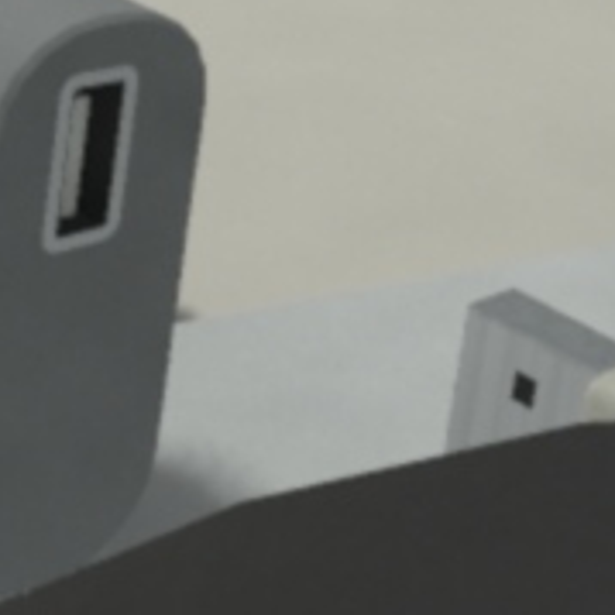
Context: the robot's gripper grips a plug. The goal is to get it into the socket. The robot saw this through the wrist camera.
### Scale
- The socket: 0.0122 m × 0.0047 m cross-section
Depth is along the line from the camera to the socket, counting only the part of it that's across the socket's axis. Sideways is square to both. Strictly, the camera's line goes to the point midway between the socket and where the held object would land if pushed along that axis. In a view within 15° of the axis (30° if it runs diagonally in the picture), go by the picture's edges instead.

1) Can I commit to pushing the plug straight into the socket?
Yes. It's lined up and straight, so slide it straight in.
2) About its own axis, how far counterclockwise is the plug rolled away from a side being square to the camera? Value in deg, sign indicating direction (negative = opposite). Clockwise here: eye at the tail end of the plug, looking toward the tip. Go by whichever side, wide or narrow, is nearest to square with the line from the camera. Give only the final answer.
34
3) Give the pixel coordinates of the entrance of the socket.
x=90, y=158
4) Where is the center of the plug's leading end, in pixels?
x=475, y=380
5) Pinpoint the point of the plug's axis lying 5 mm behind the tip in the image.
x=533, y=413
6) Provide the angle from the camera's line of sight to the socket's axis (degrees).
43
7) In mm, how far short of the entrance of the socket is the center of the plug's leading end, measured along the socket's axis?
40.9 mm
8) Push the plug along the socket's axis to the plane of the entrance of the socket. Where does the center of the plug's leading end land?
x=89, y=158
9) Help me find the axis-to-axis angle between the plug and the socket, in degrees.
0
